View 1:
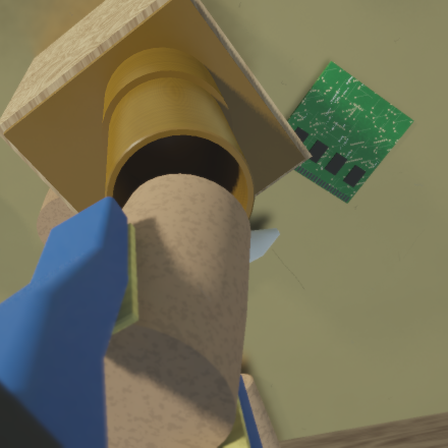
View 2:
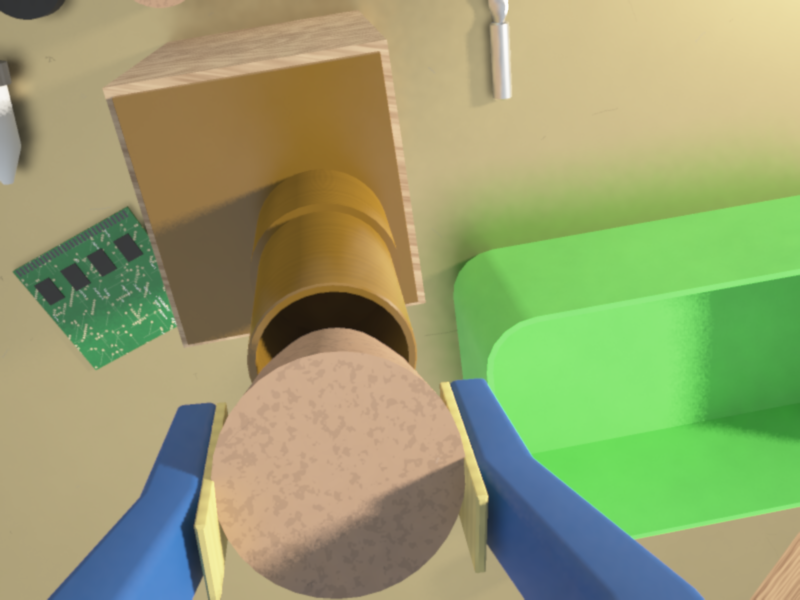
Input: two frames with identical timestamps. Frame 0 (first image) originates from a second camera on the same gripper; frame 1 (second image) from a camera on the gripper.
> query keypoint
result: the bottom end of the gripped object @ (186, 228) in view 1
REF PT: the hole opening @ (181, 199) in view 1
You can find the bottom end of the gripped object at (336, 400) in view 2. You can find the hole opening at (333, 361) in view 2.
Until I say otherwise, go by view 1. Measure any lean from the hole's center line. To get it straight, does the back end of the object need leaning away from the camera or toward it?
Toward the camera
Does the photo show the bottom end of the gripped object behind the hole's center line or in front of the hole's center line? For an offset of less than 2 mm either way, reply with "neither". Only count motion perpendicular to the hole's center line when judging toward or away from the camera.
neither
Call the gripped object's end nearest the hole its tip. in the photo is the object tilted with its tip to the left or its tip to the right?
right
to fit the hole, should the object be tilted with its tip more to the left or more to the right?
left
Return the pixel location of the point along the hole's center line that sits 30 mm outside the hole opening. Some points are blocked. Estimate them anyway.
(194, 264)
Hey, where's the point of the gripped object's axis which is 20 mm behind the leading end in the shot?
(165, 292)
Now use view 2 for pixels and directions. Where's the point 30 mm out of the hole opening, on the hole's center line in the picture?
(340, 447)
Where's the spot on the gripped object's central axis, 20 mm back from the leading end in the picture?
(338, 427)
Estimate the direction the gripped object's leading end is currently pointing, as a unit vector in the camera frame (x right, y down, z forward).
[-0.10, -0.09, 0.99]
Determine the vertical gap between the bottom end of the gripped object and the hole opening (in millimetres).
14.9
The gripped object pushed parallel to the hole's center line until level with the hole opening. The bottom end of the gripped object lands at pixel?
(333, 361)
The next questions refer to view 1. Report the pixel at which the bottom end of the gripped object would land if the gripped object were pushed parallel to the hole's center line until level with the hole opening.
(180, 199)
